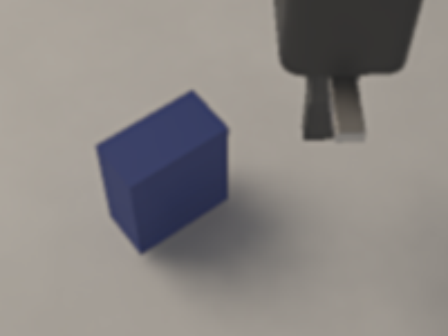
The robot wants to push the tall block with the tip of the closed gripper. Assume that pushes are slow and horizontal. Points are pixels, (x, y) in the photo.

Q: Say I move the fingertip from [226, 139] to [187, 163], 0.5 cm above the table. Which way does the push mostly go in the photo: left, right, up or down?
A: left

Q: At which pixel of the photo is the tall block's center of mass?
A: [166, 174]

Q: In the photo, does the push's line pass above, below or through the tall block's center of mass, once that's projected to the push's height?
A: Above it

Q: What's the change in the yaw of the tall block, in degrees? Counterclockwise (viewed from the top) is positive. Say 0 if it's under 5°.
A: 8
